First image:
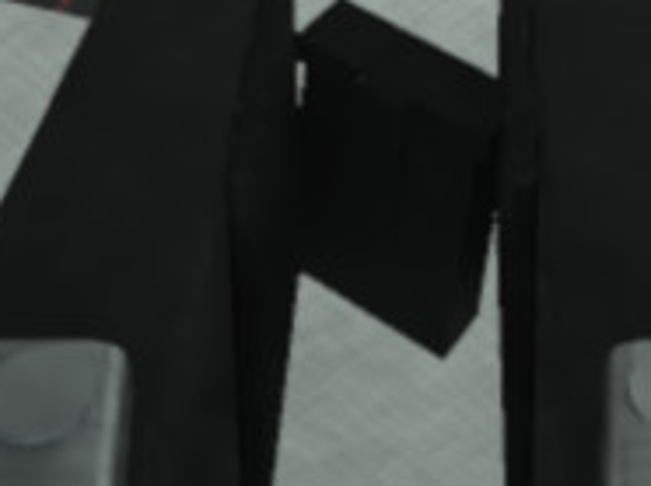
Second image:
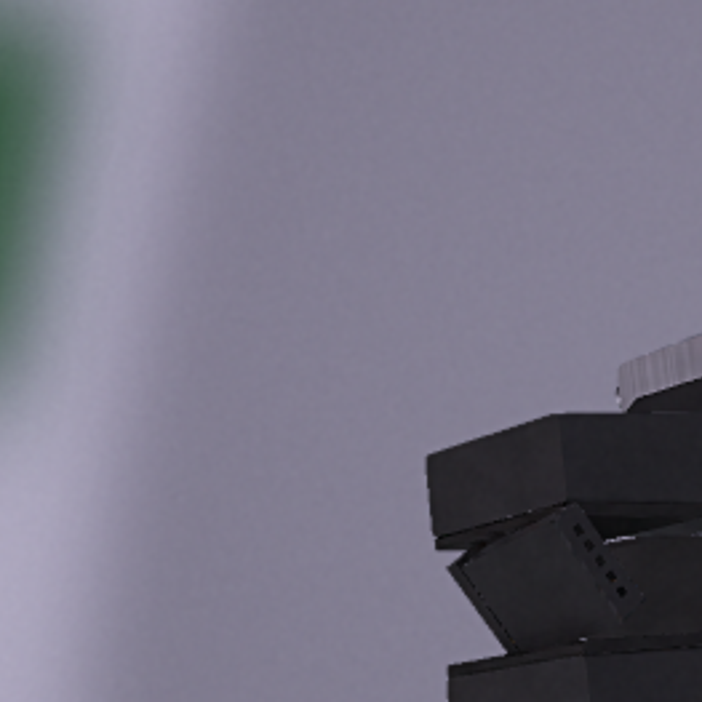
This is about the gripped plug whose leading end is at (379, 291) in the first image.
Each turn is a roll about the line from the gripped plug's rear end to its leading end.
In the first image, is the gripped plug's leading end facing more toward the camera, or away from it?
Away

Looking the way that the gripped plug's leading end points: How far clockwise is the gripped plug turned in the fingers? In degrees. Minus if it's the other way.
+32

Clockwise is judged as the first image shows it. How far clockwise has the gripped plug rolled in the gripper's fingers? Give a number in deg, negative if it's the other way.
+32

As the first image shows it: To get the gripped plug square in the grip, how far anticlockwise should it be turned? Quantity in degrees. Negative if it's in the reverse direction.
+32
